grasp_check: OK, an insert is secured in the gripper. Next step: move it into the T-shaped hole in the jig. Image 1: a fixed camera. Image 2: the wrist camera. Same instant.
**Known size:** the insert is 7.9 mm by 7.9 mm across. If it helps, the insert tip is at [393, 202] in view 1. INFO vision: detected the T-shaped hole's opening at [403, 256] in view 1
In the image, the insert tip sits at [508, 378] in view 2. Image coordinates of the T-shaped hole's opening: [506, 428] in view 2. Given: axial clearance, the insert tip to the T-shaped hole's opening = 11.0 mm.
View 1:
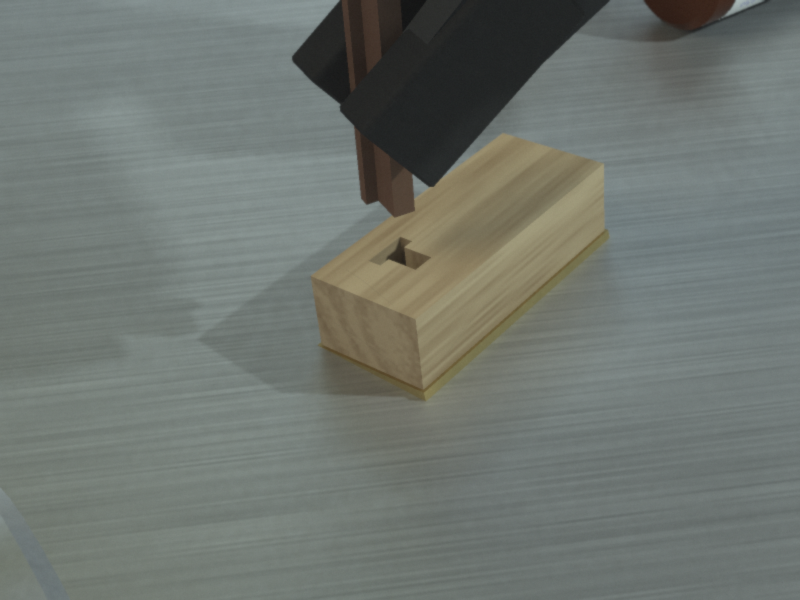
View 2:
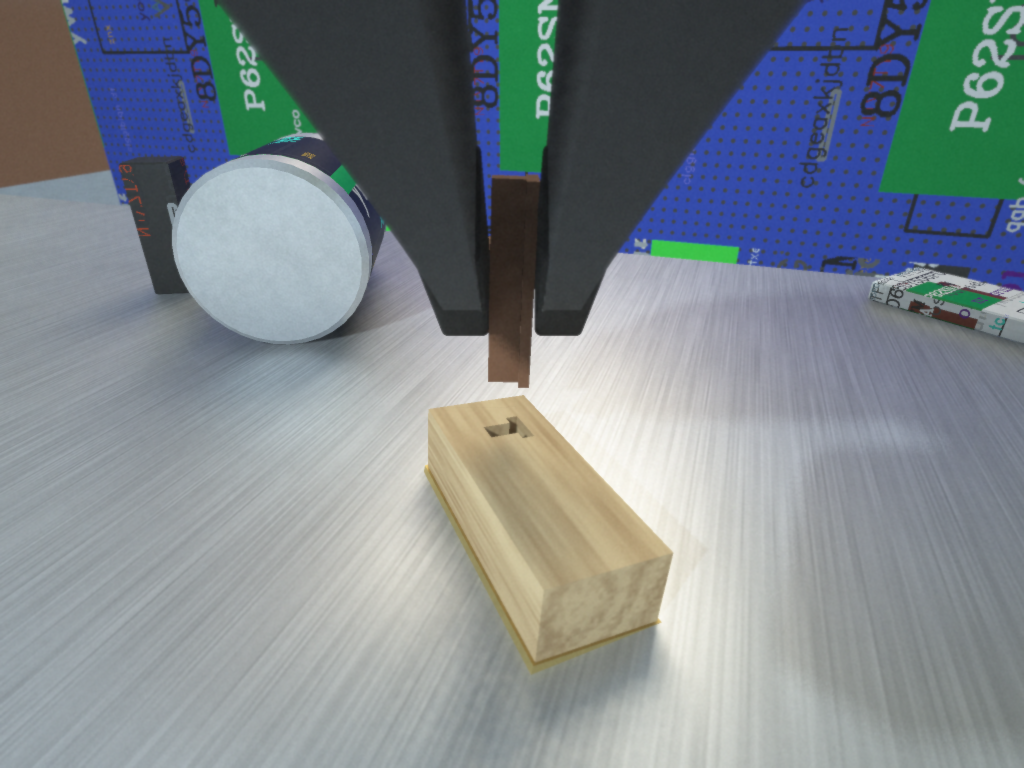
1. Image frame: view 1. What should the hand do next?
Twist the insert 24 deg counterclockwise, as seen from its tail end. Move the insert 1 mm right and 1 mm away from the camera. Then slide it straight in.

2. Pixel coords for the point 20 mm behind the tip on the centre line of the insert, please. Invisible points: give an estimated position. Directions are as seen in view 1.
[384, 93]

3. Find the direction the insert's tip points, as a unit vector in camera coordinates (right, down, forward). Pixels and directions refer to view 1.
[0.06, 0.79, 0.61]

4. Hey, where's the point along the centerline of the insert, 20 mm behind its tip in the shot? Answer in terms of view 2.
[511, 279]

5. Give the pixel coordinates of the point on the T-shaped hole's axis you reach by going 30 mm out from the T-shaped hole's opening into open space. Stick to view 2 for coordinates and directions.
[517, 286]

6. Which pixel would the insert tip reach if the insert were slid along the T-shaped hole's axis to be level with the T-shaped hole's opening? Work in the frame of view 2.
[504, 426]

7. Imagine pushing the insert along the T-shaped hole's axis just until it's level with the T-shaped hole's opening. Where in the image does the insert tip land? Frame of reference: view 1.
[400, 258]

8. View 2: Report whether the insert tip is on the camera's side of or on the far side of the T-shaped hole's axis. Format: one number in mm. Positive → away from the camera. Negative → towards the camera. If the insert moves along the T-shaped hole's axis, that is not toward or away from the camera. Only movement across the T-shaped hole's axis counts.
1

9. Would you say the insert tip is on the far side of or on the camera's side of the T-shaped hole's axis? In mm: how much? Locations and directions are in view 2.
1 mm to the far side
